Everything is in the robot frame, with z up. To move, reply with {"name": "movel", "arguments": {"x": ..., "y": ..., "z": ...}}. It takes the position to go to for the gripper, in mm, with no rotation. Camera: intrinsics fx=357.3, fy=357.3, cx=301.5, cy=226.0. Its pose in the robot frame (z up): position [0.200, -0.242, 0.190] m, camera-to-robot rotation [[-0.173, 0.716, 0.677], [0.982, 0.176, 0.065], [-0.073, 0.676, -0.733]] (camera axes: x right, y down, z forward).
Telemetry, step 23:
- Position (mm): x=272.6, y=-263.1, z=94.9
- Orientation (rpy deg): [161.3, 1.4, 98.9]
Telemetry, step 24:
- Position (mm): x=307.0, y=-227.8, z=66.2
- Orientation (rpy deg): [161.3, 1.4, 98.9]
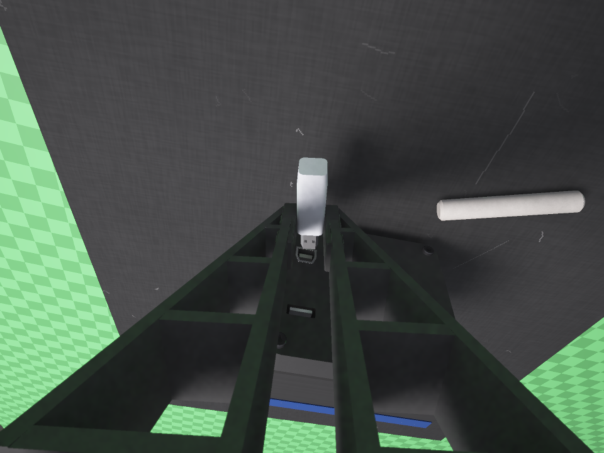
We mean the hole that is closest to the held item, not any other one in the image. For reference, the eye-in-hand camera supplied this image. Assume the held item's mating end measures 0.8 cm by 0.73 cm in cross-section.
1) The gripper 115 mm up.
{"name": "movel", "arguments": {"x": 307.0, "y": -227.8, "z": 181.2}}
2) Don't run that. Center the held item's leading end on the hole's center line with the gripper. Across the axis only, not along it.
{"name": "movel", "arguments": {"x": 307.0, "y": -227.8, "z": 66.2}}
